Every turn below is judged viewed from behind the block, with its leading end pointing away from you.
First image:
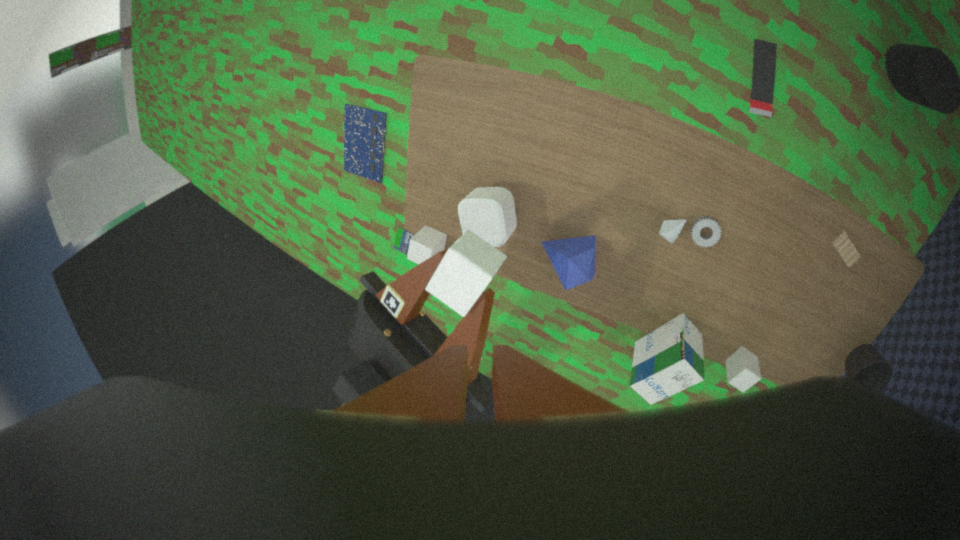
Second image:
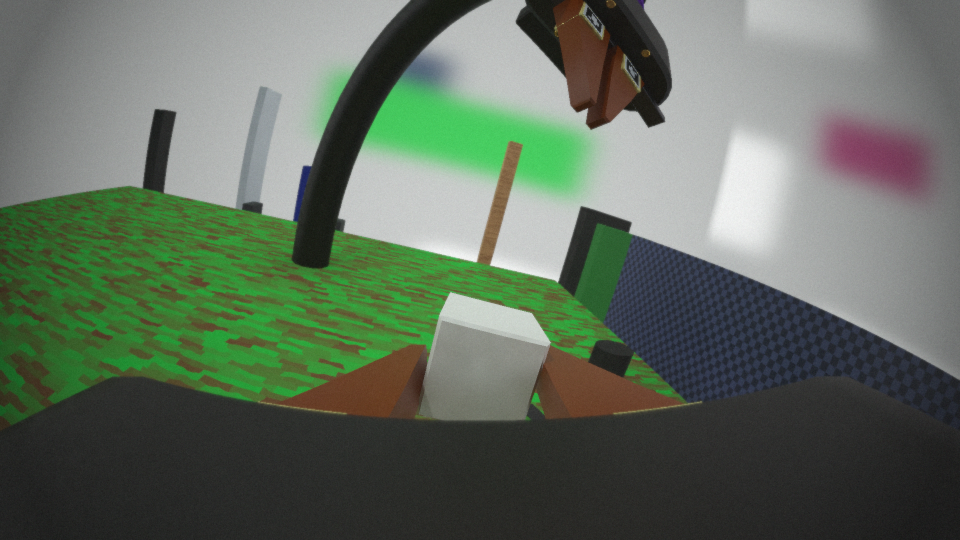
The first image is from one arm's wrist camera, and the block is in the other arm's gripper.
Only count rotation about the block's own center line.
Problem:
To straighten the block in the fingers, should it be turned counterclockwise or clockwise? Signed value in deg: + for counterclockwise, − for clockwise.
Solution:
15
